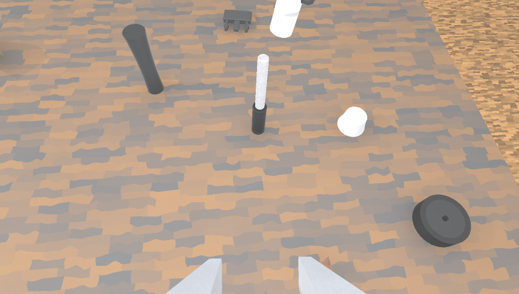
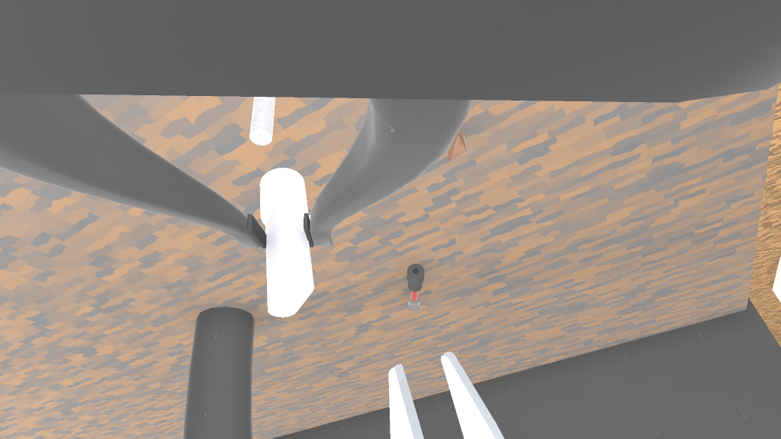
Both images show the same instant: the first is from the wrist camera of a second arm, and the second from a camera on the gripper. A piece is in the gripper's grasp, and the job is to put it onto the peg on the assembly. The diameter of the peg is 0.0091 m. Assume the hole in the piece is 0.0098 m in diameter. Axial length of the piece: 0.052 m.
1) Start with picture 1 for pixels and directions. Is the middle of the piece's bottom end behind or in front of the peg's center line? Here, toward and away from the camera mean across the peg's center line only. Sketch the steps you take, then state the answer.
Picture 1: leading end at (280, 30), peg at (263, 57)
Picture 2: leading end at (282, 184), peg at (260, 139)
Let g be the gap along the axis, d the offset away from picture 1's camera, and s the offset to the right in picture 1
s ≈ 10.8 mm
In picture 1 it looks 19.0 mm out along the axis: 0.71 g + 0.71 d - 0.02 s = 19.0
In picture 2 it looks 15.4 mm out along the axis: 0.69 g - 0.58 d - 0.44 s = 15.4
Solving: g = 28.2 mm, d = -1.2 mm
Answer: in front

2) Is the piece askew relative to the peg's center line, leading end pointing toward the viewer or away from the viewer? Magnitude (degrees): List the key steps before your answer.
If it were straight, the piece would be seen about 50° from end-on
It's seen about 56° from end-on
Its rear end leans 56 - 50 = 6° away from the viewer, so its leading end points toward the viewer
Answer: toward, 6°
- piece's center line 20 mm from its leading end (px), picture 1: (288, 4)
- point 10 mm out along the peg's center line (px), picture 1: (264, 47)
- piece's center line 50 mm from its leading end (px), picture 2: (290, 293)
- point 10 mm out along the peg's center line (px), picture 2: (259, 156)
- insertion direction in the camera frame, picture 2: [-0.10, -0.79, 0.60]
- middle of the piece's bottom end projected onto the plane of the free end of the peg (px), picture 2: (285, 132)
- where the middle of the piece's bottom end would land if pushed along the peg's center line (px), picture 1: (277, 59)

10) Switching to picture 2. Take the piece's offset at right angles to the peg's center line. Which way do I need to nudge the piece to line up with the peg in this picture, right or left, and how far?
Left, 9.5 mm

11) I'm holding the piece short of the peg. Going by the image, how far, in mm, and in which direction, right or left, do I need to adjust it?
9.5 mm, left
